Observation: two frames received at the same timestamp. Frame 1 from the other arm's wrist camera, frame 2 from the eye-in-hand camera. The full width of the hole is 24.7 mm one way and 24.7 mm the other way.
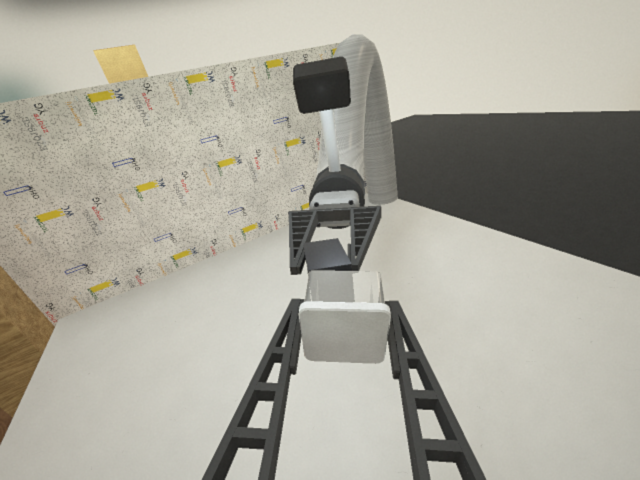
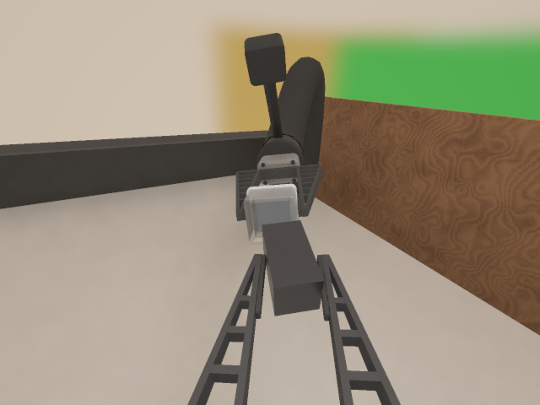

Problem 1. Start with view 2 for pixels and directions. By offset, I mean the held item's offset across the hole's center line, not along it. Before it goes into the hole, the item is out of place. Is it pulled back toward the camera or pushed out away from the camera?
Pushed out
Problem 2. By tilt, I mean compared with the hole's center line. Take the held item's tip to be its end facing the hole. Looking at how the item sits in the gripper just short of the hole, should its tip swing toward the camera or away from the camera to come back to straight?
Its tip should swing 14° away from the camera.
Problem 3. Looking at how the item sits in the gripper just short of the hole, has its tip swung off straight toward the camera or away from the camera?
Its tip has swung 14° toward the camera.
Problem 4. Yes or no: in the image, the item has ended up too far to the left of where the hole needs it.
No
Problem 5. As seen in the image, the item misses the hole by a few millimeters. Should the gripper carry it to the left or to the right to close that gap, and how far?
To the left, 7 mm
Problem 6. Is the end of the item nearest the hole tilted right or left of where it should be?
left
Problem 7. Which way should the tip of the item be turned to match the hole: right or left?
Right
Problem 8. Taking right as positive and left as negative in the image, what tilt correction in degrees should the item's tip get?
14°
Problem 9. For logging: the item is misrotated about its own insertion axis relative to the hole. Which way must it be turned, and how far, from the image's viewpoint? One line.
counterclockwise 4 degrees
